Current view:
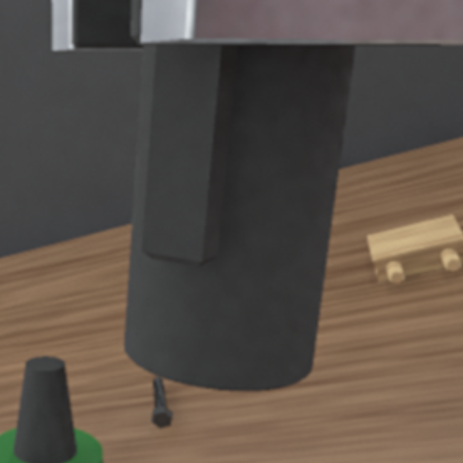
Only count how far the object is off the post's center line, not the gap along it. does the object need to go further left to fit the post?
yes

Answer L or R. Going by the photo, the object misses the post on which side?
R

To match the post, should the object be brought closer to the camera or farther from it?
Farther

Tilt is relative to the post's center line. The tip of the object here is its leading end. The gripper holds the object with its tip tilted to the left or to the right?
The tip is tilted to the left.

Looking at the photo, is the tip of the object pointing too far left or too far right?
It's pointing too far left.
